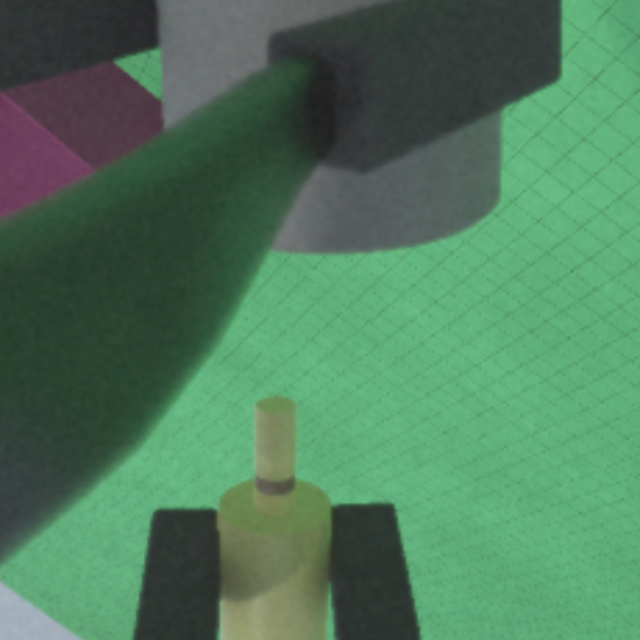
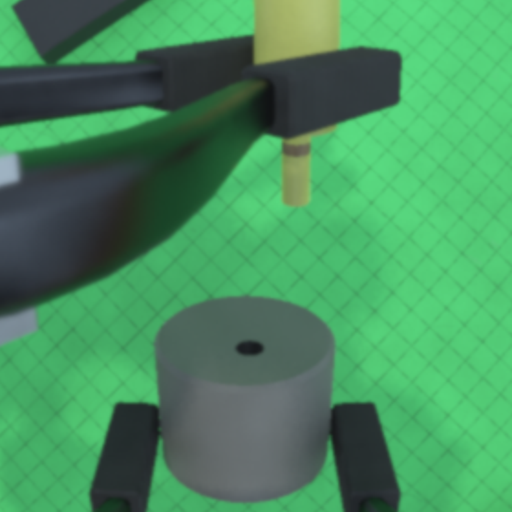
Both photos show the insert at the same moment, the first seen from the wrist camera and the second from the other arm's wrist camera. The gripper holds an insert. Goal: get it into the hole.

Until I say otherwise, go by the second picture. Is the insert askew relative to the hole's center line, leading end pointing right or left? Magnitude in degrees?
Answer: 0°
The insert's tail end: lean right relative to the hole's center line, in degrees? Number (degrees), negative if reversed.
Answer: 0
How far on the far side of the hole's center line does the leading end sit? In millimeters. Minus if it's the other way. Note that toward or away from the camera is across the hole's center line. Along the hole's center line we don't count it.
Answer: +4.2
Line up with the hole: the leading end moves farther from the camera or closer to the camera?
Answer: closer
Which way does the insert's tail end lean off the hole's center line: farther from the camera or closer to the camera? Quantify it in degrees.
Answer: closer, 3°
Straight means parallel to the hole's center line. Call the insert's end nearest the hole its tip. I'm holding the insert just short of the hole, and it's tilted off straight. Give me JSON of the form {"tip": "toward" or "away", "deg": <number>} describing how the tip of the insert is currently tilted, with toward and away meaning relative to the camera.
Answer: {"tip": "away", "deg": 3}
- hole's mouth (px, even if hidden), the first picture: (301, 207)
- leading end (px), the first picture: (275, 404)
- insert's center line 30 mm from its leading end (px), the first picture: (274, 618)
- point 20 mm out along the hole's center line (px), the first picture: (303, 394)
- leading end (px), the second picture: (295, 201)
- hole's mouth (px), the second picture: (249, 348)
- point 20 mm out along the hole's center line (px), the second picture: (249, 242)
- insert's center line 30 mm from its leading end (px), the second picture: (297, 16)
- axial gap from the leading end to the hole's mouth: 25.5 mm
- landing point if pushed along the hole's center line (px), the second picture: (291, 335)
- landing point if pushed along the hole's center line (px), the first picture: (269, 184)
